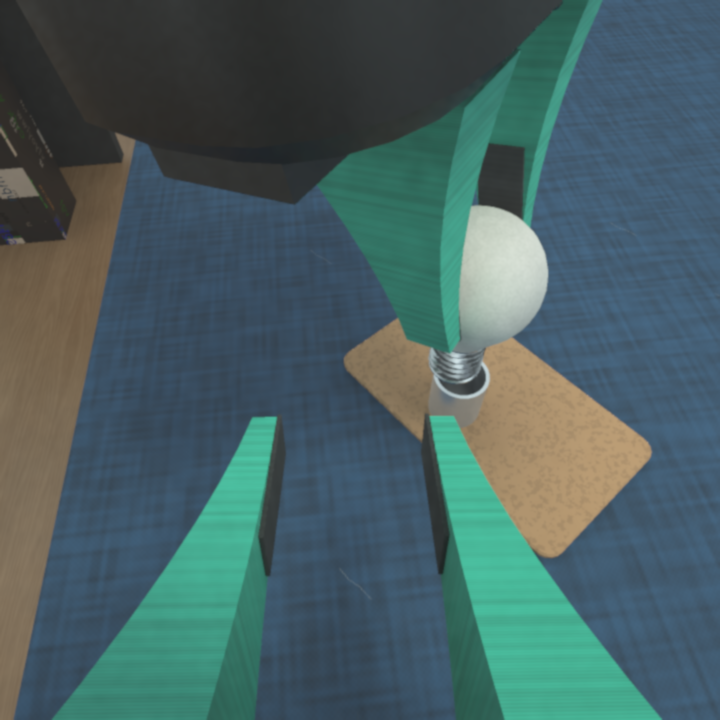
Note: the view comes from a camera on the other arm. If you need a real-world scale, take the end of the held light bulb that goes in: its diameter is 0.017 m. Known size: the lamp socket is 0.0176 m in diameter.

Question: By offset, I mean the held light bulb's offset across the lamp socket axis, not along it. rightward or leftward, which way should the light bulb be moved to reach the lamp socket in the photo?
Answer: rightward
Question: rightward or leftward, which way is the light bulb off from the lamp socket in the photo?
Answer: leftward
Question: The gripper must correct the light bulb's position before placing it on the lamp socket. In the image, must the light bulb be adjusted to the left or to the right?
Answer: To the right
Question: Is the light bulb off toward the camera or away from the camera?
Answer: toward the camera
